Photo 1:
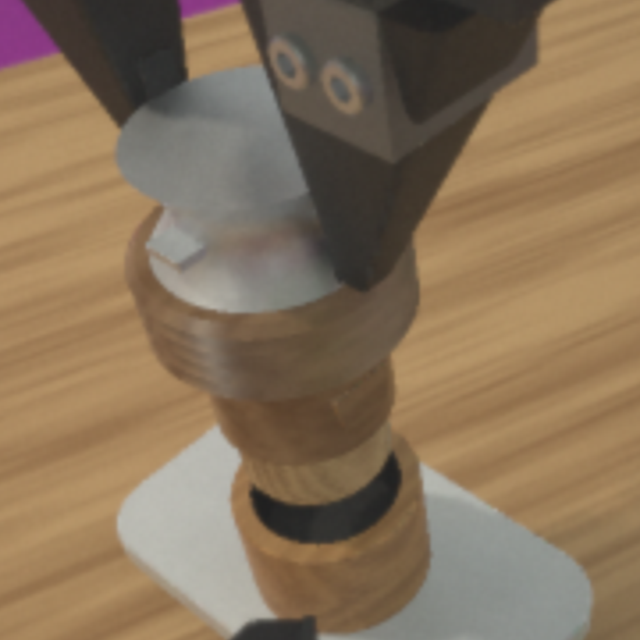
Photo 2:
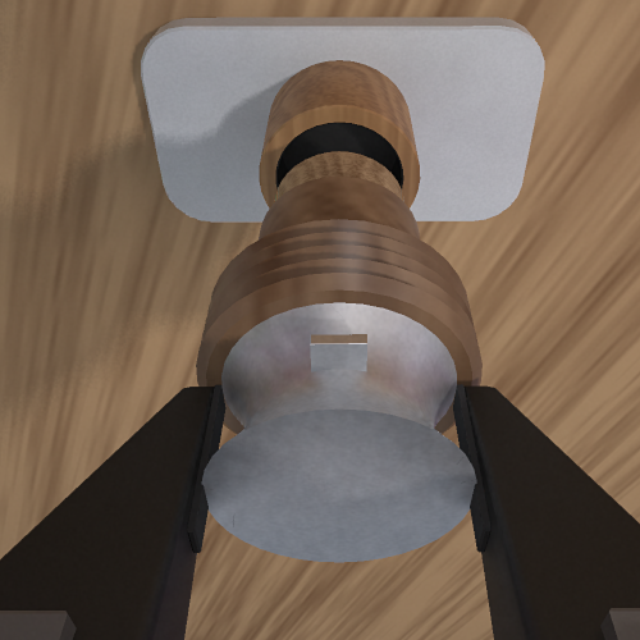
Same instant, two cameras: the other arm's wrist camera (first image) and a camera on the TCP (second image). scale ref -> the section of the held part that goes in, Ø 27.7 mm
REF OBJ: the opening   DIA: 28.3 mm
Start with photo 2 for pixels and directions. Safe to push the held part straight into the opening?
Yes. It's lined up and straight, so guide it straight in.
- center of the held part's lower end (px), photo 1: (317, 448)
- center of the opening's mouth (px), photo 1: (325, 482)
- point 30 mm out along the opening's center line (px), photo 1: (300, 373)
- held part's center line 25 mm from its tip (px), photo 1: (295, 352)
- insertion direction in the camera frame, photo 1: [0.03, 0.69, 0.72]
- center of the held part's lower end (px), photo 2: (339, 205)
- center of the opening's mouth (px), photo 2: (339, 180)
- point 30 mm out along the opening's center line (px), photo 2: (339, 263)
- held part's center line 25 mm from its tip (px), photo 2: (339, 281)
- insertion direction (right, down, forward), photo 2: [-0.01, -0.62, 0.78]
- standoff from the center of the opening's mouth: 10.1 mm
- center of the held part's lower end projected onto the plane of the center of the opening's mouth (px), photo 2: (339, 180)
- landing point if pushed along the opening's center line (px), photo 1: (325, 482)
